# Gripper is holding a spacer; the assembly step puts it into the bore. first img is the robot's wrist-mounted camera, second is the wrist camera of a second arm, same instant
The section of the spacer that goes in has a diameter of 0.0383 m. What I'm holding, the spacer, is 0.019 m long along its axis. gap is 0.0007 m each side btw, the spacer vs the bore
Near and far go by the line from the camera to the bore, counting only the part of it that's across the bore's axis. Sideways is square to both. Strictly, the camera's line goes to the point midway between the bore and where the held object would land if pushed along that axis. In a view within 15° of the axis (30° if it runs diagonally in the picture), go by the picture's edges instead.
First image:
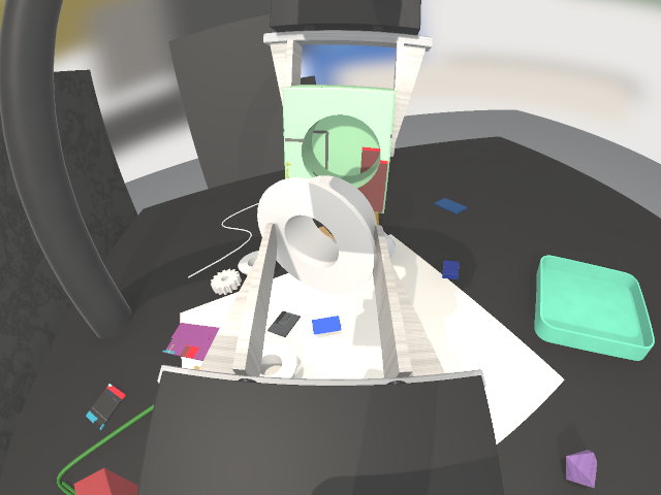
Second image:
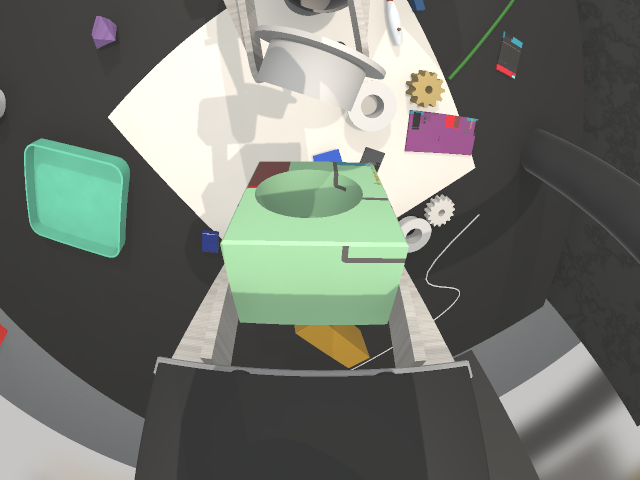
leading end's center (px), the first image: [334, 217]
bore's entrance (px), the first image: [340, 153]
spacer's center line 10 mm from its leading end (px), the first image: [322, 230]
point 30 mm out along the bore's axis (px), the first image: [330, 173]
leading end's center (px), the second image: [303, 94]
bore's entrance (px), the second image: [308, 189]
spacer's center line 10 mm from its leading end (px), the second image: [313, 70]
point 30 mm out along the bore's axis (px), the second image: [309, 108]
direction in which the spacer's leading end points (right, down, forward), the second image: [-0.35, 0.82, 0.44]
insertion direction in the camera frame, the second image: [-0.02, 0.81, 0.59]
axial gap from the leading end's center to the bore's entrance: 32.5 mm
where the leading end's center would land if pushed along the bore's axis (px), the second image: [303, 170]
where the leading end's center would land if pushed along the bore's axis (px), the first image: [344, 188]

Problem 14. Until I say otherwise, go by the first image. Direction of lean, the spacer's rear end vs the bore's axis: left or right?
left

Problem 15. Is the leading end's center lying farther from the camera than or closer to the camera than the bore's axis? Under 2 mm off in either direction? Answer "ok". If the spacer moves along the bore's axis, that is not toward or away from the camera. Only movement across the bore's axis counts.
farther

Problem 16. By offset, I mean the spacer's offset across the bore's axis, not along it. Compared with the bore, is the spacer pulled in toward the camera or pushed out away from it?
Pushed out

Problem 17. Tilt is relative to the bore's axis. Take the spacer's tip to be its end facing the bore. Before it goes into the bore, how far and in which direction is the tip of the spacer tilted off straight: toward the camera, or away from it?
14° toward the camera

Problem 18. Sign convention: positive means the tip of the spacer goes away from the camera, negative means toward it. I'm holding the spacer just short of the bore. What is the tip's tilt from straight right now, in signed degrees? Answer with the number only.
-14

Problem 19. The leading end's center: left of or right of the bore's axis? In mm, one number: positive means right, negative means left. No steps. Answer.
8.6

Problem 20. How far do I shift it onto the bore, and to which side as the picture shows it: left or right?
8.6 mm to the left

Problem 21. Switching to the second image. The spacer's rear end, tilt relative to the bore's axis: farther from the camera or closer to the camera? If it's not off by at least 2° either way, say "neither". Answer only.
farther

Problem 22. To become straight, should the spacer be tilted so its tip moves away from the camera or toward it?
It should be tilted so its tip moves away from the camera.
